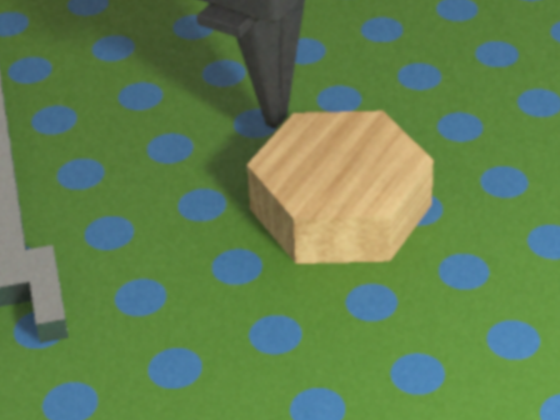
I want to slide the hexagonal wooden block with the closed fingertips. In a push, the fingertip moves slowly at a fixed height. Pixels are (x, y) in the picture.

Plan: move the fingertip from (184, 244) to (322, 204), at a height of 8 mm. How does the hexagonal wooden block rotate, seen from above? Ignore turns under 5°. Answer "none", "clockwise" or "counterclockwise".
none
